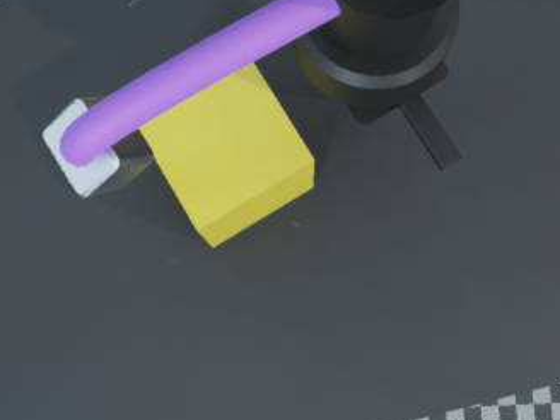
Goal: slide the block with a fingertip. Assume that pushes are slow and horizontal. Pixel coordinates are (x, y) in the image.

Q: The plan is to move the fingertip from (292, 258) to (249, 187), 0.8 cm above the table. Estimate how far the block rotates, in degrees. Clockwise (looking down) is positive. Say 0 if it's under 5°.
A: 0
